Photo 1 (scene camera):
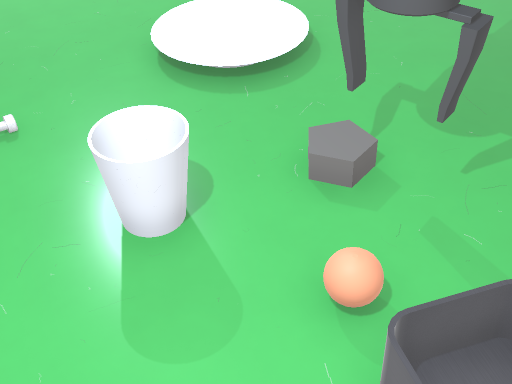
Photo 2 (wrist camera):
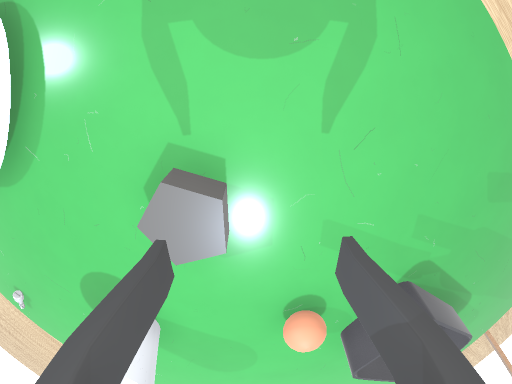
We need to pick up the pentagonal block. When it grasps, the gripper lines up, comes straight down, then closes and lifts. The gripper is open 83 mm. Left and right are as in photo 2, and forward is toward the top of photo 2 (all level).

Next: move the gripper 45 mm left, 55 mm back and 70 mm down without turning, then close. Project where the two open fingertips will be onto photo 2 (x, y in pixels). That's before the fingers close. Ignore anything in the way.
(153, 257) and (249, 259)

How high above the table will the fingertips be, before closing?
16 mm

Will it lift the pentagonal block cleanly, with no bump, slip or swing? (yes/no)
no

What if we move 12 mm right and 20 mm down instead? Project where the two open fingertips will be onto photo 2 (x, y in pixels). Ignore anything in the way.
(200, 238) and (348, 234)

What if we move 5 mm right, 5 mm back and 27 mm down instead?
(190, 238) and (331, 235)

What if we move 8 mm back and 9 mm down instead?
(177, 261) and (331, 258)

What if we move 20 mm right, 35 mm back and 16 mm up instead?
(213, 331) and (367, 321)
